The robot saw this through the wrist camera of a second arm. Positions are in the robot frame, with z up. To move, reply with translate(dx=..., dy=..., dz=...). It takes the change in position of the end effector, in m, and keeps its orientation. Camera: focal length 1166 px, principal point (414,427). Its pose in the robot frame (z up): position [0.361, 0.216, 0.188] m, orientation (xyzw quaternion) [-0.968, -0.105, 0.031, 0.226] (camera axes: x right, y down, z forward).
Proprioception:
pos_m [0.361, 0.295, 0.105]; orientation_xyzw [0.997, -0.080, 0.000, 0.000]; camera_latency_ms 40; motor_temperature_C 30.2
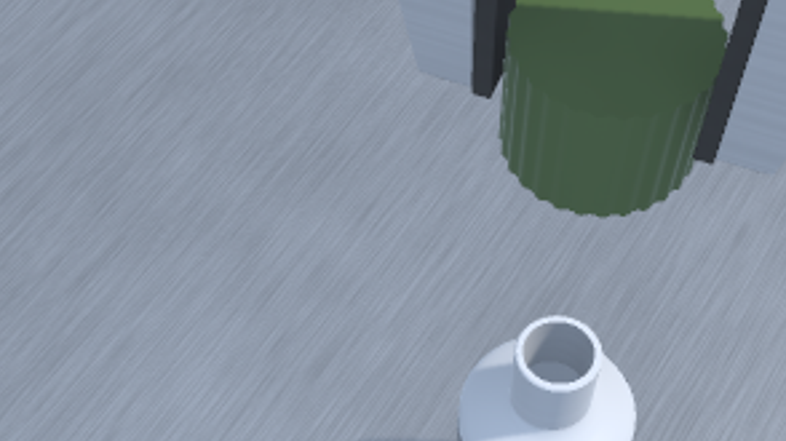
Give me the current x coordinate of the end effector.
0.361
